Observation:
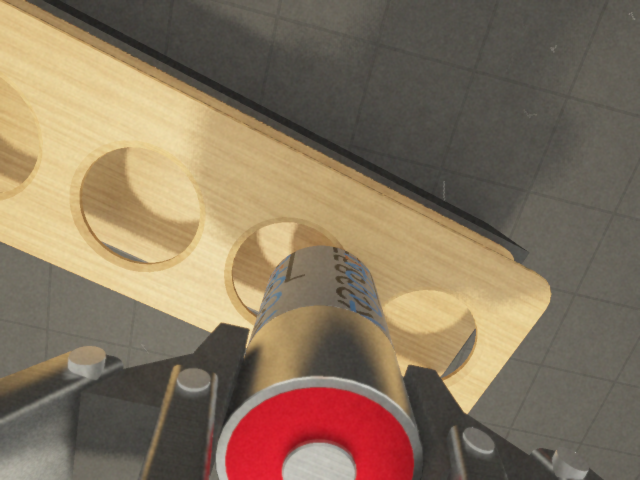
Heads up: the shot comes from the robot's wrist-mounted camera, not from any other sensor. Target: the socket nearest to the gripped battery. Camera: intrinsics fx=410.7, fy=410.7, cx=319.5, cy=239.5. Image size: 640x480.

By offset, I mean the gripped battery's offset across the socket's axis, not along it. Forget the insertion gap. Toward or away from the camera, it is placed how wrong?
Too far away from the camera
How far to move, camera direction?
4.7 mm toward the camera.
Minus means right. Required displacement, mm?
10.3 mm
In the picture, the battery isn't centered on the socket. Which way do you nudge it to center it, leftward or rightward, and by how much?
Leftward, 10.3 mm
